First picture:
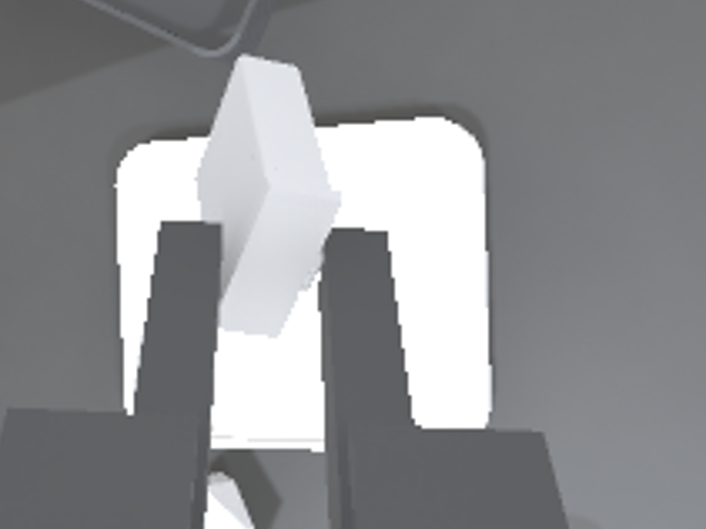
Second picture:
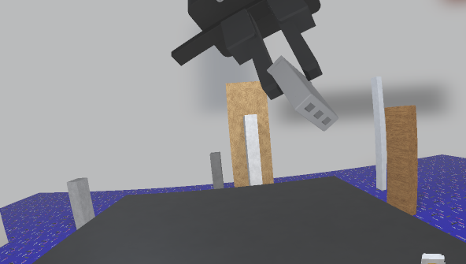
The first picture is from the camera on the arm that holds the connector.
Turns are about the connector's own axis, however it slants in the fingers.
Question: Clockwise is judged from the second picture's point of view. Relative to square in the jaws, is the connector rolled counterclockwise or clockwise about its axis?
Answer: counterclockwise
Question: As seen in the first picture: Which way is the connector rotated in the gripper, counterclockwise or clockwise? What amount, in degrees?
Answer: clockwise, 16°
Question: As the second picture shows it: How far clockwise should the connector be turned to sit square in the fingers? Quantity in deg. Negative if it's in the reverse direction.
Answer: 16
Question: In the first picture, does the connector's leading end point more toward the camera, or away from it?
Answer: away
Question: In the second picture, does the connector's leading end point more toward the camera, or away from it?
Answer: toward
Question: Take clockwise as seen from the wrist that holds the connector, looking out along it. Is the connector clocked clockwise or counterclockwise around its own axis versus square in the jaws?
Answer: clockwise
